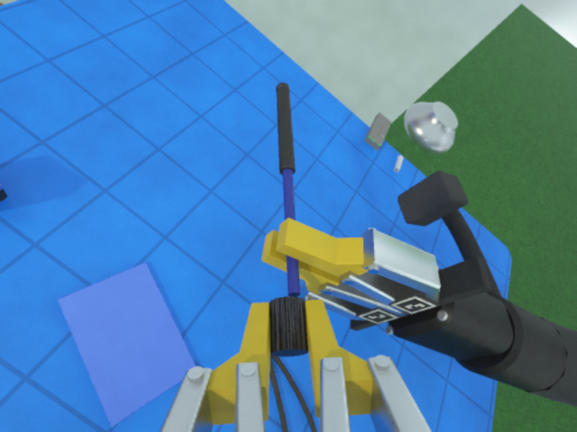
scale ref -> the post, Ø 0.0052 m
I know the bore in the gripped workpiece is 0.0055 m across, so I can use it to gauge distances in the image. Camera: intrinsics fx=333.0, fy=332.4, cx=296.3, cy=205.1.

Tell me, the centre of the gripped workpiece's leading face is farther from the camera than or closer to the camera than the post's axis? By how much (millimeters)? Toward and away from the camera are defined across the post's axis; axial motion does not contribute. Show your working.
Leading end at (287, 302), post at (294, 294)
Gap along the axis ≈ 2.9 mm
Pushed straight on, it lands at (287, 295)
Its miss has a component of 0.0 px closer to the camera
Scale that way ≈ 0.82 px/mm
Offset = 0.0 / 0.82 = 0.0 mm
Answer: 0.0 mm
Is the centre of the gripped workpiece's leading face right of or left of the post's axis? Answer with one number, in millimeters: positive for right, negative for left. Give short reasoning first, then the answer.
Leading end at (287, 302), post at (294, 294)
Gap along the axis ≈ 2.9 mm
Pushed straight on, it lands at (287, 295)
Its miss has a component of 7.3 px left
Scale that way ≈ 2.43 px/mm
Offset = 7.3 / 2.43 = 3.0 mm
Answer: -3.0
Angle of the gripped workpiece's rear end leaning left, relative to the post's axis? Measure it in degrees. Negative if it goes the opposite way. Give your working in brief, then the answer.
Leading end at (287, 302)
10 mm back along its center line: (288, 327)
If it were straight, that would be at (288, 327)
The difference has a component of 0.0 px left
At about 2.57 px/mm, that's 0.0 / 2.57 = 0.0 mm
Its rear end leans asin(0.0 / 10) = 0° that way
Answer: 0
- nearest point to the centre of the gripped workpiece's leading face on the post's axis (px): (294, 301)
